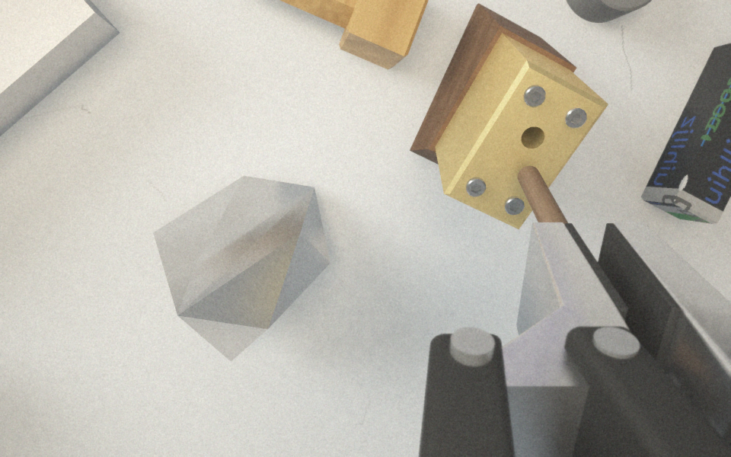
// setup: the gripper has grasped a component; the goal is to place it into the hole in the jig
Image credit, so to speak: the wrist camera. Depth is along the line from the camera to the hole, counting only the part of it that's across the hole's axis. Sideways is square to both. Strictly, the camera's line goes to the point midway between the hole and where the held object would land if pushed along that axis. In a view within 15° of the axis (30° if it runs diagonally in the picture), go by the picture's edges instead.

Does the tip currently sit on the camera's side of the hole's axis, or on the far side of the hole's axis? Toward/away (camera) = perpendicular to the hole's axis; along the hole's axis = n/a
far side

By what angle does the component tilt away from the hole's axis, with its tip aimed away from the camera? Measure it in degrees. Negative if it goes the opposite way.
0
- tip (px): (528, 175)
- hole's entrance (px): (532, 137)
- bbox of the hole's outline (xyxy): [521, 126, 544, 148]
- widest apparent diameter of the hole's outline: 24 px
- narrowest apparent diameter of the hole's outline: 21 px
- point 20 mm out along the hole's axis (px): (555, 173)
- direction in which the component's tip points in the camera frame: [0.04, -0.48, 0.88]
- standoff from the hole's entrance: 2.0 mm
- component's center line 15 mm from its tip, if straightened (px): (543, 205)
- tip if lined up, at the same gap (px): (534, 140)
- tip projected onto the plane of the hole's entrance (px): (526, 172)
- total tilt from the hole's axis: 0°
